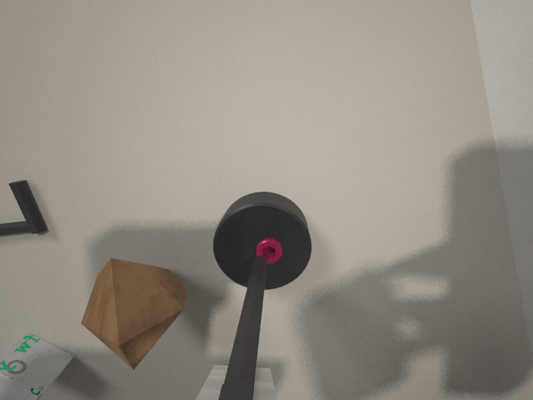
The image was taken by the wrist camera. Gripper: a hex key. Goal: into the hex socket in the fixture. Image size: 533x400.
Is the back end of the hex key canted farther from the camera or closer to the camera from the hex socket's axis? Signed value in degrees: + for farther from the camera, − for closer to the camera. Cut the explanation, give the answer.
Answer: -11
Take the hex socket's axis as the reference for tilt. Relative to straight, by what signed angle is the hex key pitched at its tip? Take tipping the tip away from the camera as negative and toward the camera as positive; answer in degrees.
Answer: -11°
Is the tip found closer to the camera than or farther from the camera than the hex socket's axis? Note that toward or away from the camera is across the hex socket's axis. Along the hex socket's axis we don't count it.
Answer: farther
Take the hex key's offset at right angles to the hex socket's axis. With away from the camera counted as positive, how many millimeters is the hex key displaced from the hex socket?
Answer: 0.9 mm
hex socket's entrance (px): [268, 252]
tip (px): [260, 261]
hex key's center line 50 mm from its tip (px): [245, 350]
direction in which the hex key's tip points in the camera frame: [-0.02, -0.13, 0.99]
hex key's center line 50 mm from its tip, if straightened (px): [244, 384]
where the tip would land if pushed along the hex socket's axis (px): [261, 253]
